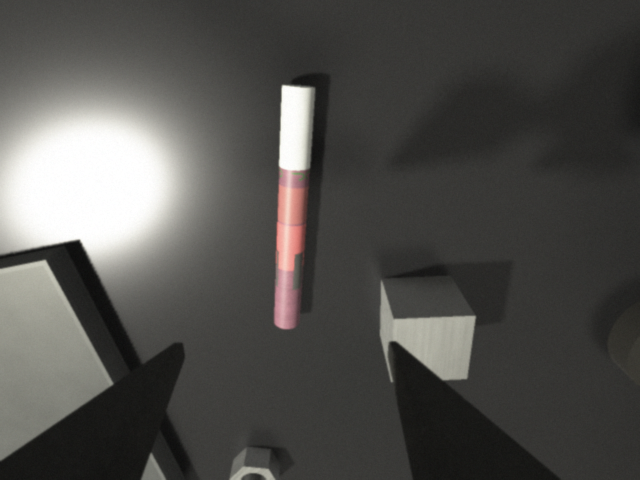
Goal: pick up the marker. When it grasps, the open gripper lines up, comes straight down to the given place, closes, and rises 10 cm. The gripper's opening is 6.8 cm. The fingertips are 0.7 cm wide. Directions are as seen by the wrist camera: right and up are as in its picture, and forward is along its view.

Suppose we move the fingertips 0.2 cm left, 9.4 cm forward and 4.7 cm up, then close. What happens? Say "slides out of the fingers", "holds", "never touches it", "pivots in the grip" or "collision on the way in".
holds

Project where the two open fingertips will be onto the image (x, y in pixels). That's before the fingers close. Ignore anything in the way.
[237, 222] and [356, 221]

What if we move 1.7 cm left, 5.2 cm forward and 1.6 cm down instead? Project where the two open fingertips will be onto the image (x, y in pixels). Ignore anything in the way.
[185, 353] and [332, 352]

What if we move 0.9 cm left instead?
[158, 349] and [362, 348]

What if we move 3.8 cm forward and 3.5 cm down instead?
[214, 406] and [372, 405]

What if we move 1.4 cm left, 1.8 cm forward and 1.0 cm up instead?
[161, 311] and [341, 310]
